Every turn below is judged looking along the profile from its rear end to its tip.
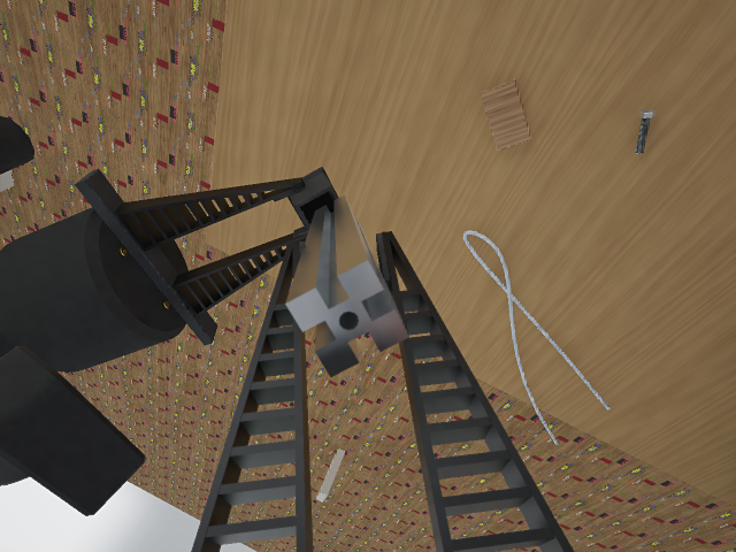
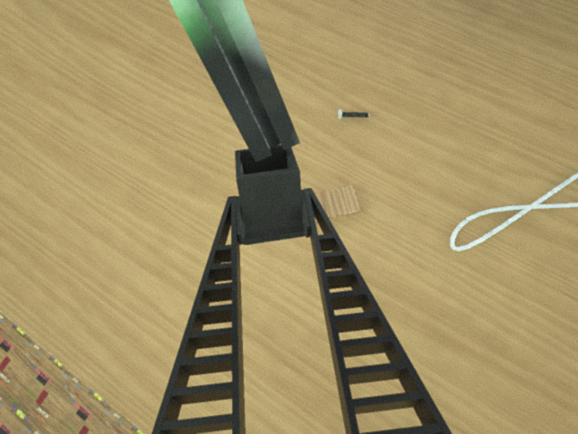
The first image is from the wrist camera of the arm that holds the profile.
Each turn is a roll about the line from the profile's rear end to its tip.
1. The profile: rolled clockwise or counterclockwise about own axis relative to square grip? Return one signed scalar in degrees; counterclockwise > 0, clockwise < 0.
22
